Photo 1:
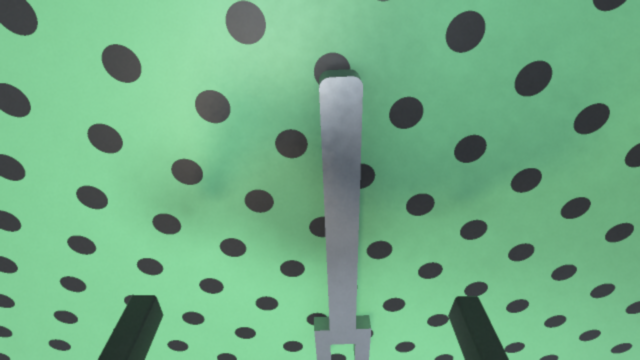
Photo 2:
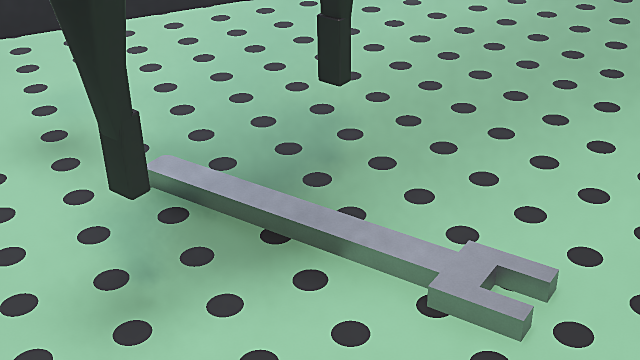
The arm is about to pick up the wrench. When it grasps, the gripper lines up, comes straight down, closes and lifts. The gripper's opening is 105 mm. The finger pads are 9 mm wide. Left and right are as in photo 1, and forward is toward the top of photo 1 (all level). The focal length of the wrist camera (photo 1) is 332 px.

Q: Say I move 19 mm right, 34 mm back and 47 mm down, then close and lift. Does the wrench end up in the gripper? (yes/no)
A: yes

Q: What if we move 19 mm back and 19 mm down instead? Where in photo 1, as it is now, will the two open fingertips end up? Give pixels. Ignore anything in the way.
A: [188, 294] and [427, 295]

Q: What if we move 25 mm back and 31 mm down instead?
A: [199, 282] and [417, 283]

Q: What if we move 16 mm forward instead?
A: [147, 274] and [461, 276]

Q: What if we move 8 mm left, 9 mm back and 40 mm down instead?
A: [181, 243] and [401, 245]

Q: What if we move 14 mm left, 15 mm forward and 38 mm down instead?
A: [152, 206] and [397, 209]

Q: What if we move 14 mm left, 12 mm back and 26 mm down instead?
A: [158, 271] and [394, 272]
